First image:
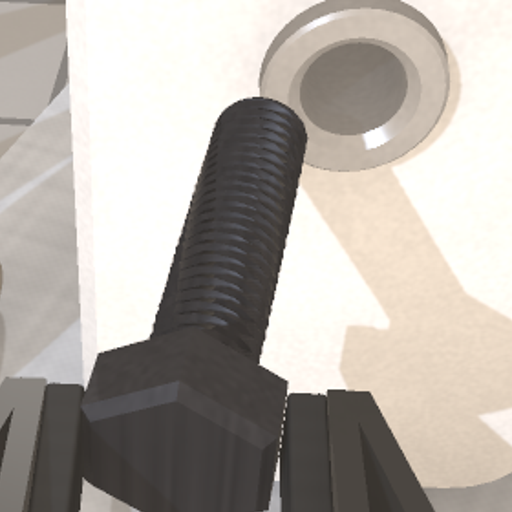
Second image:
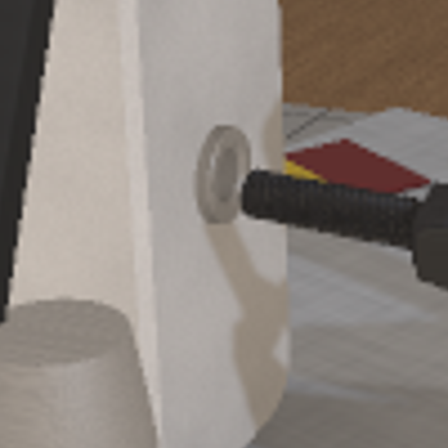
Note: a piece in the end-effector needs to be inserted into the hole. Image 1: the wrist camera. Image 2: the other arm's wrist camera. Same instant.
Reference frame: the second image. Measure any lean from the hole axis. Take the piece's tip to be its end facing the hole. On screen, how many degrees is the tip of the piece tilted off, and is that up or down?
4°, up
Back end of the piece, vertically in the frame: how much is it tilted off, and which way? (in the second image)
4°, down
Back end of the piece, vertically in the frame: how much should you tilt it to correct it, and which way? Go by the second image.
4°, up
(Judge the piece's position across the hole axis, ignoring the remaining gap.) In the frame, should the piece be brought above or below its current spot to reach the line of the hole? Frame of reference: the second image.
Above
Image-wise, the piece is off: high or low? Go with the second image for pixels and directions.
Low
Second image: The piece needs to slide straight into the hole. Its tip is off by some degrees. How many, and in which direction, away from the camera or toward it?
8 degrees, away from the camera.
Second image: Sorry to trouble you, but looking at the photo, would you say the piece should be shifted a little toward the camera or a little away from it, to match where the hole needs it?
away
